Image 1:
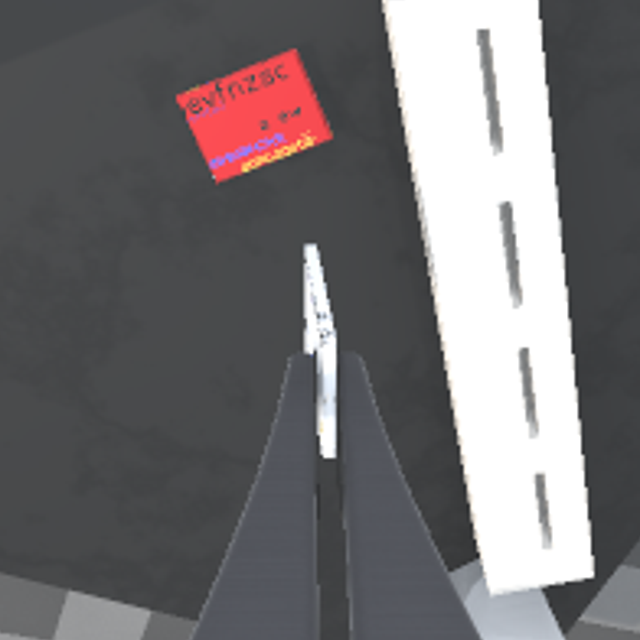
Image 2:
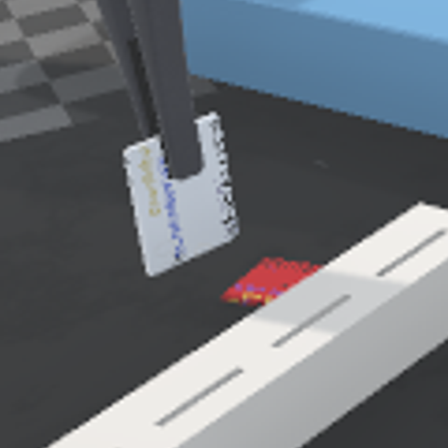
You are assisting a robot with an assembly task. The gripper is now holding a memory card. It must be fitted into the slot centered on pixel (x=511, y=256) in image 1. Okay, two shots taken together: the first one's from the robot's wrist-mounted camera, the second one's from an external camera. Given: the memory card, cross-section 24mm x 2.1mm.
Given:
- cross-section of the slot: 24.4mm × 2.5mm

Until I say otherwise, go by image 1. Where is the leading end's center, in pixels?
(310, 300)
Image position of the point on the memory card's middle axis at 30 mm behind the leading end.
(328, 395)
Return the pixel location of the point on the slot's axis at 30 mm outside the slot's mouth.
(547, 344)
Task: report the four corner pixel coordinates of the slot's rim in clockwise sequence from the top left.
(498, 203), (511, 200), (524, 306), (511, 309)
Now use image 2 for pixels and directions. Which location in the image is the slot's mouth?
(312, 320)
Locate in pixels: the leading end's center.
(193, 255)
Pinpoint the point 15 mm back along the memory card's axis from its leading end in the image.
(183, 198)
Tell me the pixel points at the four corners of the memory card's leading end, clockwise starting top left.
(146, 273), (234, 234), (239, 236), (151, 276)
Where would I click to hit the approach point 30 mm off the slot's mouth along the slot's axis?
(288, 200)
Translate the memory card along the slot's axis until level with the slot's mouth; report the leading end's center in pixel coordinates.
(198, 278)
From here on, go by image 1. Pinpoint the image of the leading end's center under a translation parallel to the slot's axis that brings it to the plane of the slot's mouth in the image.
(309, 283)
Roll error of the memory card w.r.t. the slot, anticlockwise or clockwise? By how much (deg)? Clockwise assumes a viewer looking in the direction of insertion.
clockwise, 11°
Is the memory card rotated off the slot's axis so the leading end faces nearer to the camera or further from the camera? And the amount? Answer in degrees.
0°
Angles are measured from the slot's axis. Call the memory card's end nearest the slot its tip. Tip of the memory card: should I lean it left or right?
Right.
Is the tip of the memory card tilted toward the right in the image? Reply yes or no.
no
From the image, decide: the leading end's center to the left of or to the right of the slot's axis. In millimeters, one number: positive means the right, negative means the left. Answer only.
-39.1
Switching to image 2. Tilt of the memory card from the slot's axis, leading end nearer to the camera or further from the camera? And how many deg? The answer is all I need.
further, 2°
